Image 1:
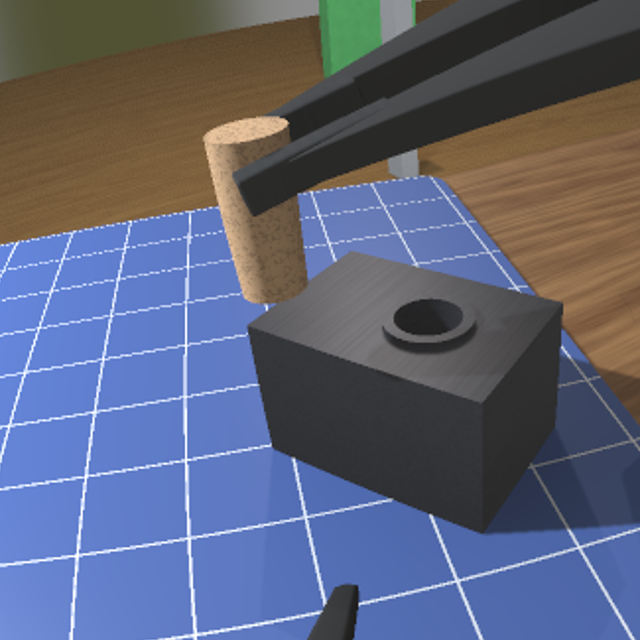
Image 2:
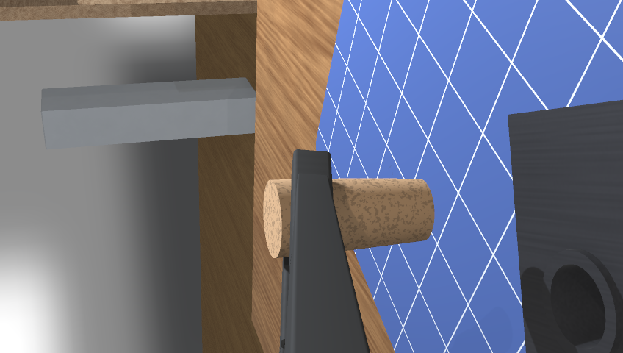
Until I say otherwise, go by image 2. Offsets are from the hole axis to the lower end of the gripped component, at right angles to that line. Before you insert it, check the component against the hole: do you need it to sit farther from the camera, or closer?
Closer

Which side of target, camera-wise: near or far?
Far.

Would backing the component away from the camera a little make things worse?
Yes

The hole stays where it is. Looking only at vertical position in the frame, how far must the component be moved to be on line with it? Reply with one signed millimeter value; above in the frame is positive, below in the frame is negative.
-27 mm

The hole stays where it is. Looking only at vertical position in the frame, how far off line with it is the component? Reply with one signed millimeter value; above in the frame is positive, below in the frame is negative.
+27 mm

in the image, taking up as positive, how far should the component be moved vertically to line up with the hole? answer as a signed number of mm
-27 mm

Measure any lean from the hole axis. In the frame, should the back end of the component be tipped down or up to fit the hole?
down
